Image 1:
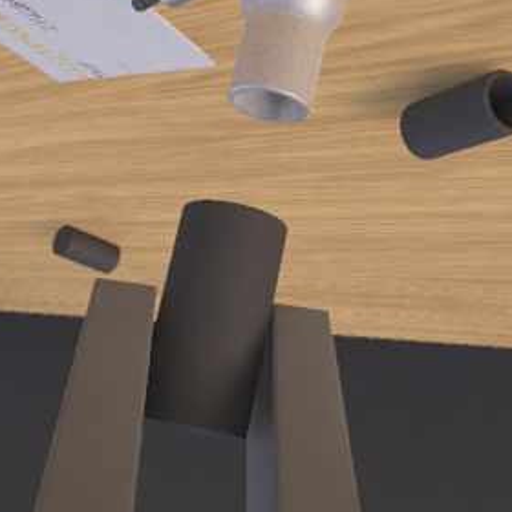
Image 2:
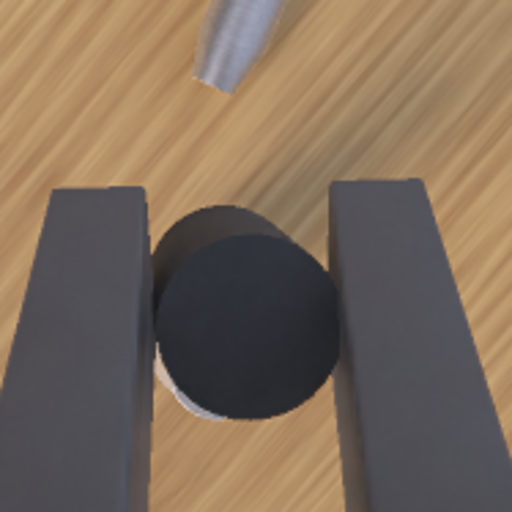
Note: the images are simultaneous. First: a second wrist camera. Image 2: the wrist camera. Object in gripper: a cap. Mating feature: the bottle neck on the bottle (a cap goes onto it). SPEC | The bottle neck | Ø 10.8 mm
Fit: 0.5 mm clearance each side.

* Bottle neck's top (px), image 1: (268, 106)
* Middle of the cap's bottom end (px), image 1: (235, 217)
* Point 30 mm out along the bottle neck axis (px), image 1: (217, 336)
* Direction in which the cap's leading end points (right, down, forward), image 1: [0.18, -0.93, 0.32]
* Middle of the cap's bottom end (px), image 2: (222, 279)
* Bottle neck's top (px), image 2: (219, 371)
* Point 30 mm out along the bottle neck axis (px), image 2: (248, 443)
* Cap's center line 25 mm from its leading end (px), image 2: (247, 321)
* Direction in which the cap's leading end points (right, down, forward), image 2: [-0.11, -0.13, 0.99]
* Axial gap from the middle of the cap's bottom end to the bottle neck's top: 12 mm
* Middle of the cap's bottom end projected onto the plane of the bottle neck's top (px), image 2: (213, 263)
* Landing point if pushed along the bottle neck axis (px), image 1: (253, 136)
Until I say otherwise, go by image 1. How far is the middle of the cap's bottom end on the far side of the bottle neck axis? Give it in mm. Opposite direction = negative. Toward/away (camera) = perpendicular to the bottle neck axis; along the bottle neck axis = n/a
12
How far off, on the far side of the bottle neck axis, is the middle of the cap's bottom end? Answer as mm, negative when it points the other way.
12
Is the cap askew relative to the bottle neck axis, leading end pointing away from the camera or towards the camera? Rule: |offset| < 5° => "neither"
neither
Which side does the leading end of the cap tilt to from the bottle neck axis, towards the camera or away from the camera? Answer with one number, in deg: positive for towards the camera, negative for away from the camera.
0
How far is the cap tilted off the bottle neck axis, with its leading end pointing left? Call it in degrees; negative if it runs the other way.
0
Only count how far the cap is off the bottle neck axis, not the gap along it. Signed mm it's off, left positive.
1 mm
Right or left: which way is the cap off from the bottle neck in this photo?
It's off to the left.
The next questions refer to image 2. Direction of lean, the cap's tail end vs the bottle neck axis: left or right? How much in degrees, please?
0°
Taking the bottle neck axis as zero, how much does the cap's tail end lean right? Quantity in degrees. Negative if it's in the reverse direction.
0
